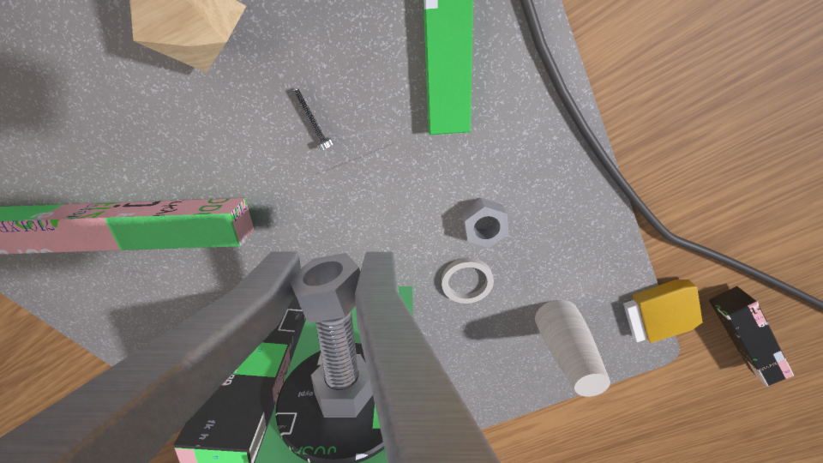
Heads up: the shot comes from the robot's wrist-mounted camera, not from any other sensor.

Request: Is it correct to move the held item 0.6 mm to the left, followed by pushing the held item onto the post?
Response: Not yet. Tilt the held item's back end 11° to the right and 4° nearer to the camera, pivoting on its leading end. Then make that move, and push it straight on.
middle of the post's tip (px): [332, 309]
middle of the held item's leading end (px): [333, 299]
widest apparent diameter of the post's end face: 37 px
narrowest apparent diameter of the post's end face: 24 px
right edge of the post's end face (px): [350, 306]
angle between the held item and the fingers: 84°
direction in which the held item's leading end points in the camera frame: [0.20, 0.86, 0.48]
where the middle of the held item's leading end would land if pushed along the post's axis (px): [334, 308]
